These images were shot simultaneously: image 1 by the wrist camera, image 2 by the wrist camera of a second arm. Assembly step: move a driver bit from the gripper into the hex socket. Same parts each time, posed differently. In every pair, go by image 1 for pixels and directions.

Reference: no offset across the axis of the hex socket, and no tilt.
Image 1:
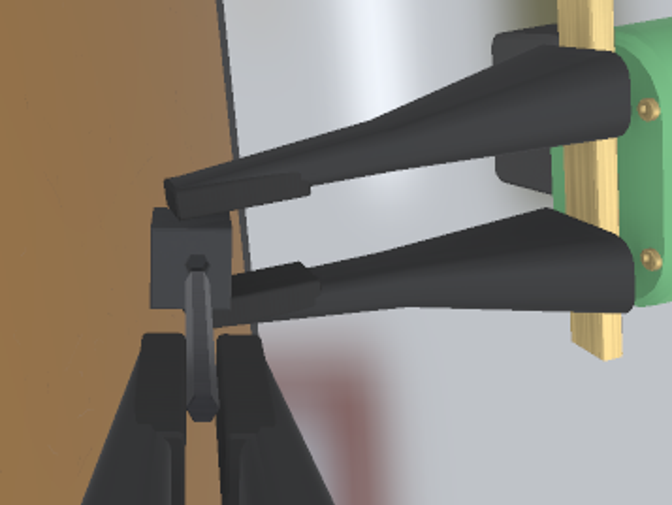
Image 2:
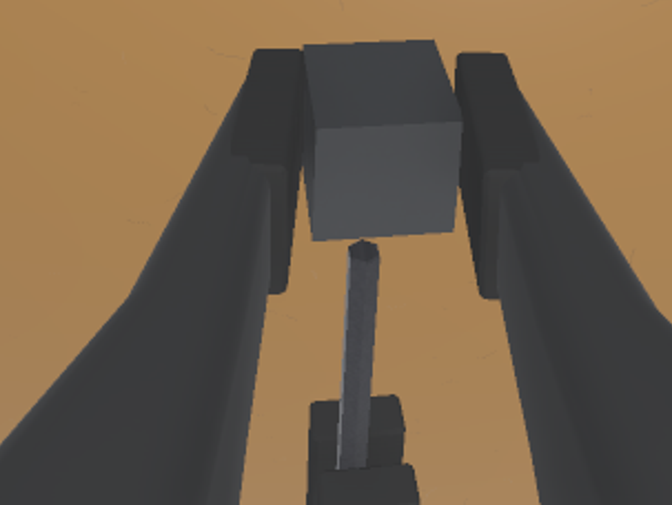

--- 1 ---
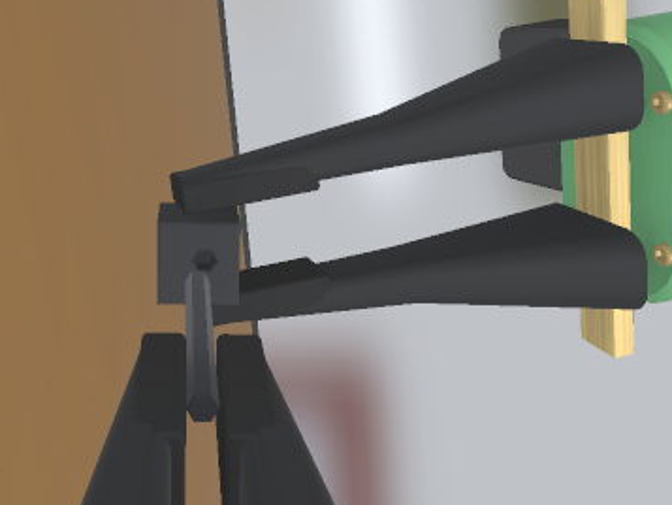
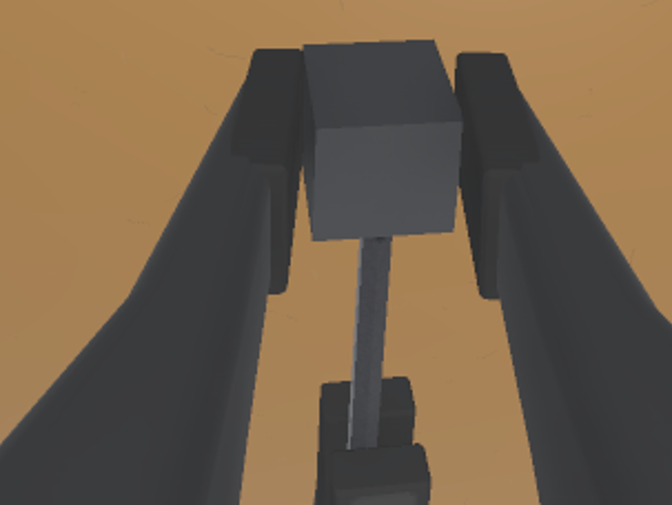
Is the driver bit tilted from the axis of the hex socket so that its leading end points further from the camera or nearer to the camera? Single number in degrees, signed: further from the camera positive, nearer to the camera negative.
0
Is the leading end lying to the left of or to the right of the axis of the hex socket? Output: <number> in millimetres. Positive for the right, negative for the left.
-1.6
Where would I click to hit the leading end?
(197, 280)
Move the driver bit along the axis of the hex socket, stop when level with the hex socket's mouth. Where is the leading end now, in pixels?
(196, 269)

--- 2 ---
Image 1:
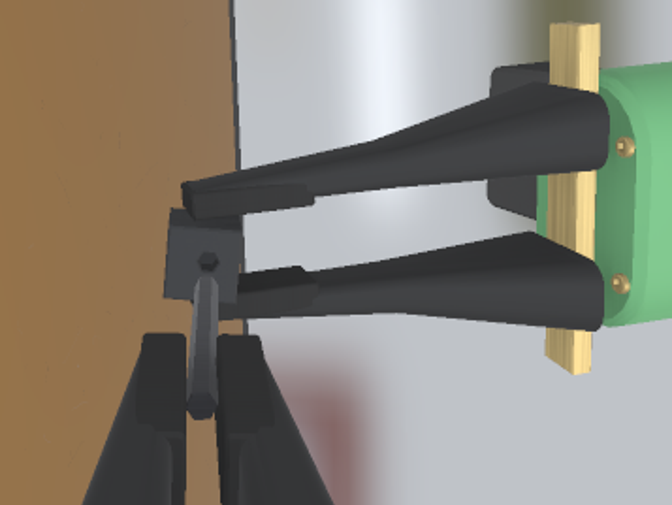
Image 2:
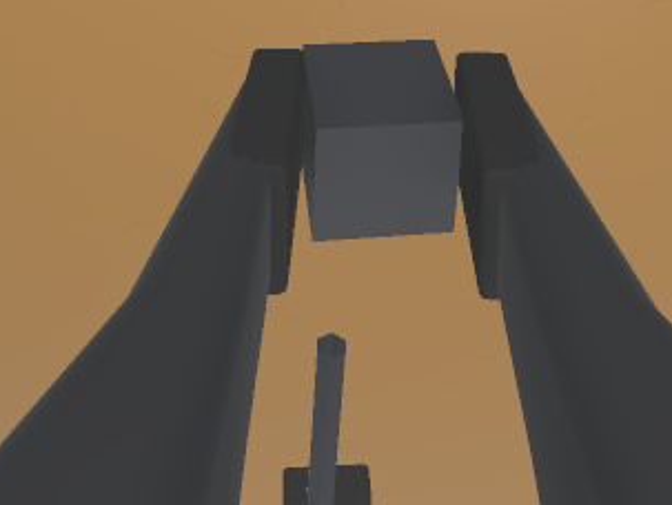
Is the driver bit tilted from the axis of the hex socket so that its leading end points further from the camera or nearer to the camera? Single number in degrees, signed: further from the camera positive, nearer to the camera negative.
+1
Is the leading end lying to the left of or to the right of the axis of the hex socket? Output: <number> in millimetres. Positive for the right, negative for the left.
-0.4
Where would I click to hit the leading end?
(206, 285)
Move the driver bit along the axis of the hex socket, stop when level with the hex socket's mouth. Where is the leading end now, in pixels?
(205, 246)

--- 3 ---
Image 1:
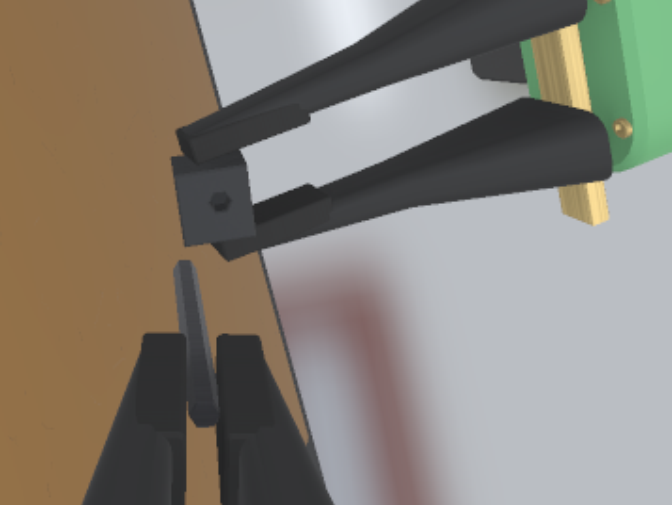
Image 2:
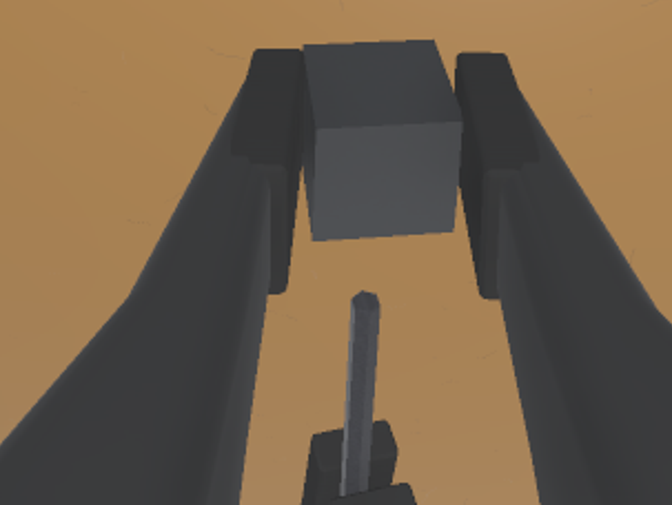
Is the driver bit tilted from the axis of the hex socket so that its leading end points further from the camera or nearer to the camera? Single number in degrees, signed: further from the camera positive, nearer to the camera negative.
0
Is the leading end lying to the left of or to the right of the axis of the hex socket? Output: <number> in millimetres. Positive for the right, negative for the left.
-10.3
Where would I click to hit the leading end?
(184, 269)
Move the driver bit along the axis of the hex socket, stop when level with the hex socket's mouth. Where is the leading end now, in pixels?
(177, 220)

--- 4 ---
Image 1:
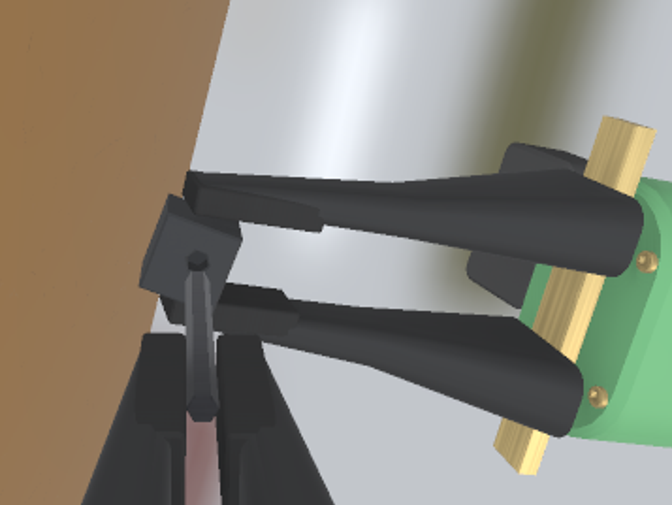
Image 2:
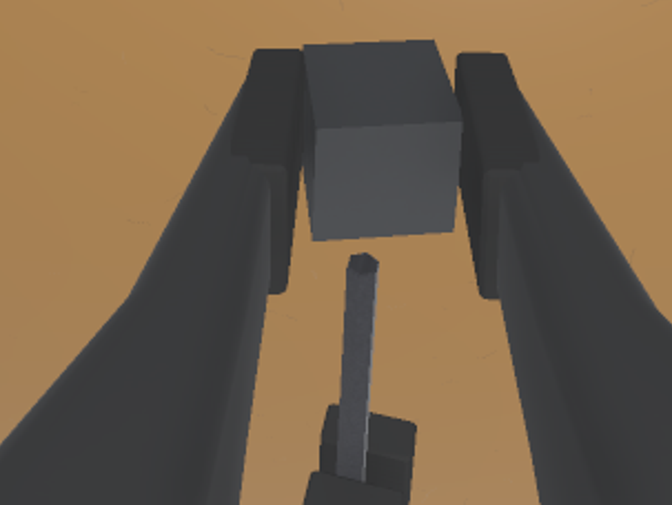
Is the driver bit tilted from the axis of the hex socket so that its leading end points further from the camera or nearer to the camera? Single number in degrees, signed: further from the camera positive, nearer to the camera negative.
0
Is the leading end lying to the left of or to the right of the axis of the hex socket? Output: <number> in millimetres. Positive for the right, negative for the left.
-0.1
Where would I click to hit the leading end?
(197, 280)
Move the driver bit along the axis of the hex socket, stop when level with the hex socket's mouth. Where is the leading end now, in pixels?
(196, 262)
